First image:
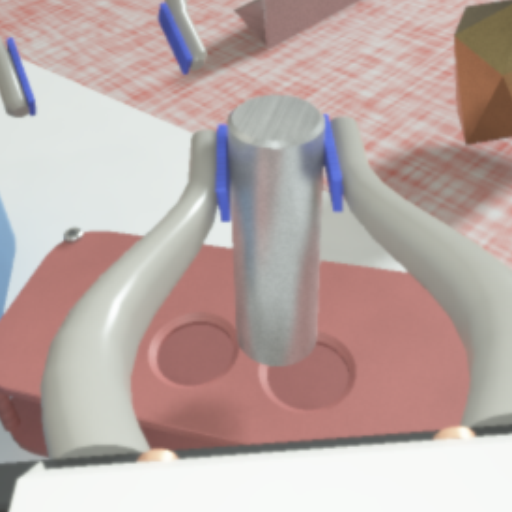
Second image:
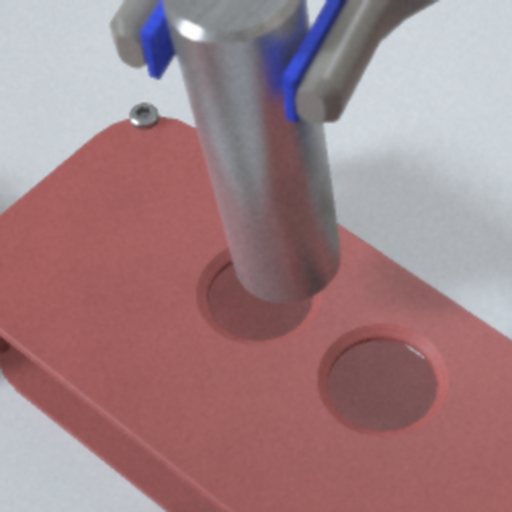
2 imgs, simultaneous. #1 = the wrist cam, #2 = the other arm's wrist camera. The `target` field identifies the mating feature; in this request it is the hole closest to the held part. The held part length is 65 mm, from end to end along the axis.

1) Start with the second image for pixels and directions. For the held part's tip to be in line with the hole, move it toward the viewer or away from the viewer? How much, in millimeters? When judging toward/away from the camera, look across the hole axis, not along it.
3 mm away
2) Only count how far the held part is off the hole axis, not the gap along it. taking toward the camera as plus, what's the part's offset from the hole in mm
+3 mm
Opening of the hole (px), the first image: (307, 369)
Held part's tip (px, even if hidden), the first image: (276, 336)
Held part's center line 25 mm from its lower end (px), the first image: (276, 261)
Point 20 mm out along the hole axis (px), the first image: (302, 317)
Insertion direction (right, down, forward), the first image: [0.11, 0.84, 0.53]
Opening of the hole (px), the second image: (259, 291)
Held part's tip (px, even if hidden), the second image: (288, 261)
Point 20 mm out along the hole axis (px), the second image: (253, 228)
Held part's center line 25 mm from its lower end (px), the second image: (270, 173)
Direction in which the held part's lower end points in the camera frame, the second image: [0.10, 0.43, 0.90]
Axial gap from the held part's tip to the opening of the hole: 14 mm
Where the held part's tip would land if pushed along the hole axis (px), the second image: (291, 303)
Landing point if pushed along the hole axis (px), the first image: (280, 371)
